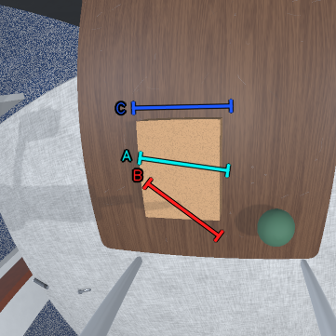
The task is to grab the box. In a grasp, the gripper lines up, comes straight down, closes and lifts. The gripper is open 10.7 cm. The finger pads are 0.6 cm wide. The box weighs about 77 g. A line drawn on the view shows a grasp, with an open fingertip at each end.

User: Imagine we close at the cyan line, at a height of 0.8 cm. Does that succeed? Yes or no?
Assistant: Yes
